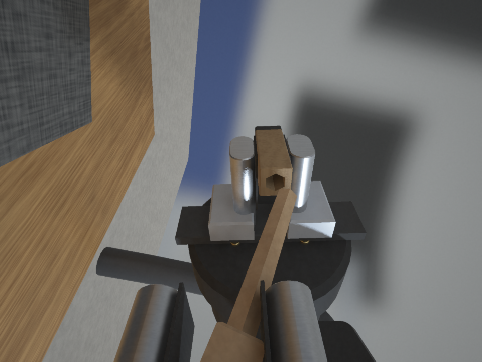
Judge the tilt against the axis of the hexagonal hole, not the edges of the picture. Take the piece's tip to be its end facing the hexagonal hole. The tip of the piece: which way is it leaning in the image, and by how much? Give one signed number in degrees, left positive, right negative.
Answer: -19°
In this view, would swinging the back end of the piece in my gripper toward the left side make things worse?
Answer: Yes
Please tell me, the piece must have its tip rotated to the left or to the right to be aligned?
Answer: To the left.
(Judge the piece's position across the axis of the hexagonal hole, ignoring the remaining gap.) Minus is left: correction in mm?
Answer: -2.9 mm
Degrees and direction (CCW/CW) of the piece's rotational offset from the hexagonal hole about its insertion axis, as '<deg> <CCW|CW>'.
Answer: 14 CW
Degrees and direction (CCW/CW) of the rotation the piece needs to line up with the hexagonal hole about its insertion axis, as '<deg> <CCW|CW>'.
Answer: 14 CCW
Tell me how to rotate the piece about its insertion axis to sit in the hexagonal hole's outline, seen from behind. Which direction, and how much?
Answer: Counterclockwise, 14 degrees
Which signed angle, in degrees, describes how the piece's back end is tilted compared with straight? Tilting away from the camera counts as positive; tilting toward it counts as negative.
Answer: -6°
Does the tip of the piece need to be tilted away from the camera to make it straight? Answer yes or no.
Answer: no
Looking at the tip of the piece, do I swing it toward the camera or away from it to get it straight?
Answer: Toward
